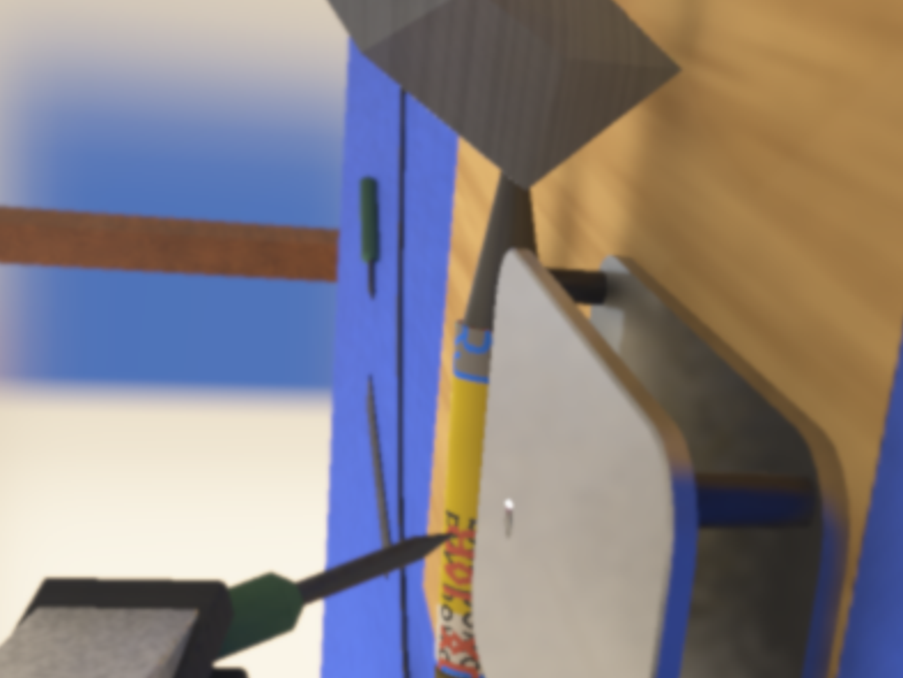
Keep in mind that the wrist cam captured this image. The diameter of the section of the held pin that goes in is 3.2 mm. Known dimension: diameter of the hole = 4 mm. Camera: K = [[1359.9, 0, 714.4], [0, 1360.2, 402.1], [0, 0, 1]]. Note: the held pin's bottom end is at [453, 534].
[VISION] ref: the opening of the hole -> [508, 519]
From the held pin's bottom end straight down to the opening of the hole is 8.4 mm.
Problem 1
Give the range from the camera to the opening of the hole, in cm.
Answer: 18.2 cm
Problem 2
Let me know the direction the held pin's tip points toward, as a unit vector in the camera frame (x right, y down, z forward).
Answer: [0.82, -0.31, 0.48]
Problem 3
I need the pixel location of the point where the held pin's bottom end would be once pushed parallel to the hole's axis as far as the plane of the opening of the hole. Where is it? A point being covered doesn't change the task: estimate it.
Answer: [520, 533]
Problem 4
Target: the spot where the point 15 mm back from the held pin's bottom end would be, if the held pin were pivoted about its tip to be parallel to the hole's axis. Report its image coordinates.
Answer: [327, 534]
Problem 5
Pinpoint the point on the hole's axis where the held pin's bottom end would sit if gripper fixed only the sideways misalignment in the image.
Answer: [443, 519]
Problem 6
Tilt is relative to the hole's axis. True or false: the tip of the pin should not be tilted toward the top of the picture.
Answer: True
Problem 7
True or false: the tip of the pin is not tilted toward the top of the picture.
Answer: False
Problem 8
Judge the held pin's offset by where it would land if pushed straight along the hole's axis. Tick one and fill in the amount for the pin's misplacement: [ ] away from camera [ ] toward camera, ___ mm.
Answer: Toward camera, 8.4 mm
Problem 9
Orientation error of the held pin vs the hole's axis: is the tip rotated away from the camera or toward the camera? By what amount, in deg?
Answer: 9.9 degrees away
